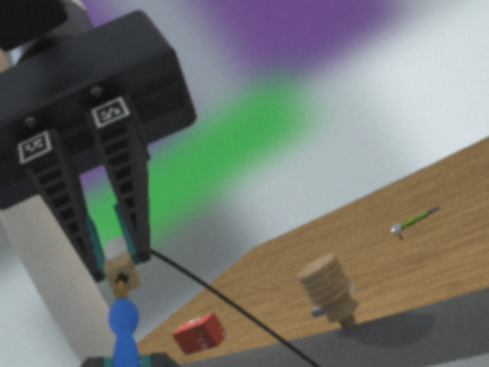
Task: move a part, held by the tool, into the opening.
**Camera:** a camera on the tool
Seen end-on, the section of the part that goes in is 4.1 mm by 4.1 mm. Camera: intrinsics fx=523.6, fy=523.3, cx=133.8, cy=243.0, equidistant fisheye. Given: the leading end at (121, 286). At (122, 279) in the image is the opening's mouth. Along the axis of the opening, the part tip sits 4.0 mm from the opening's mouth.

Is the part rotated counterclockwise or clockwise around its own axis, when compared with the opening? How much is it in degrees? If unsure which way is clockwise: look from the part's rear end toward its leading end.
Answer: Hard to tell from this view: somewhere between 44° clockwise and 7° clockwise. I'd look again from closer, or from another side.
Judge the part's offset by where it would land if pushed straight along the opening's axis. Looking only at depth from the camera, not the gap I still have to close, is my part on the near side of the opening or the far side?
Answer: It's on the far side.
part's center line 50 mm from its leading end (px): (126, 351)
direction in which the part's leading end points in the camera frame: [-0.05, -0.24, 0.97]
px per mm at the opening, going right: 2.9
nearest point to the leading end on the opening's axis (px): (122, 283)
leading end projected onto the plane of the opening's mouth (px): (120, 282)
